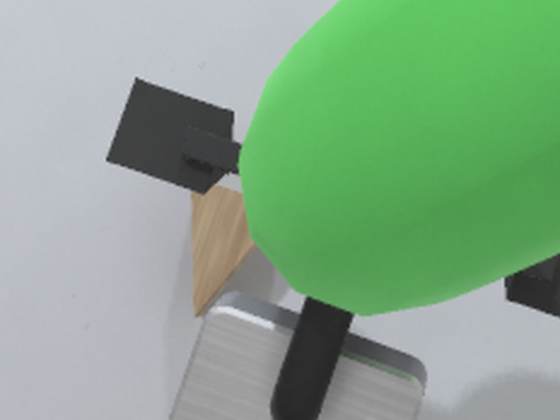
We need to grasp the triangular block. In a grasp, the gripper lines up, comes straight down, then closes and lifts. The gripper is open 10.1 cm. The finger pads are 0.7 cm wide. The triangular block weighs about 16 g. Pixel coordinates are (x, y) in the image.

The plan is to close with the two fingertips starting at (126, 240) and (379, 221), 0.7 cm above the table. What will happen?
It's held firmly, and lifts cleanly.
